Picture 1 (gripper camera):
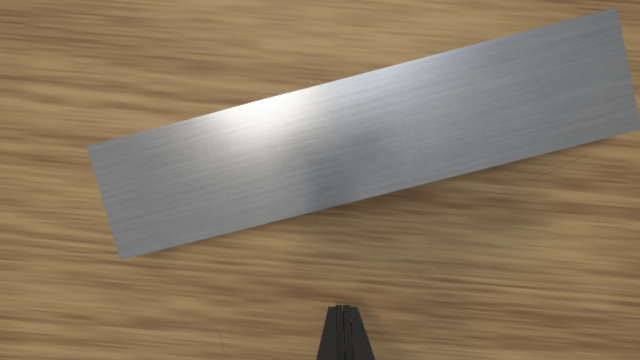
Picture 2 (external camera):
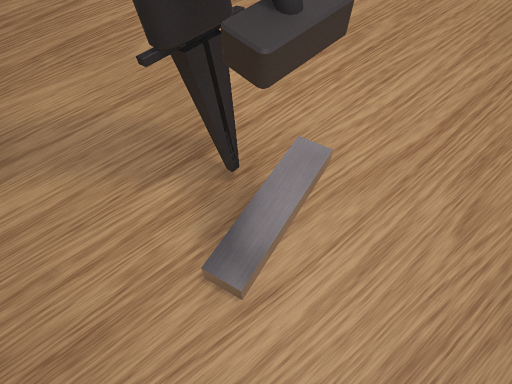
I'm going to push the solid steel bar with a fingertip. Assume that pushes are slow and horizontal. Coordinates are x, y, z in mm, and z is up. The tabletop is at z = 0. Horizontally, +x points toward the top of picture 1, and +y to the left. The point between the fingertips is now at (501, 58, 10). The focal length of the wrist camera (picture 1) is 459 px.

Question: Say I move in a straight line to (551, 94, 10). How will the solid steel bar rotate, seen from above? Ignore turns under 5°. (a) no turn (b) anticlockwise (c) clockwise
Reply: c

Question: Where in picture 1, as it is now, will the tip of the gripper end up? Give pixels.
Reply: (225, 153)

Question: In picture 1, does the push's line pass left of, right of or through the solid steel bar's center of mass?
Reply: Left of it
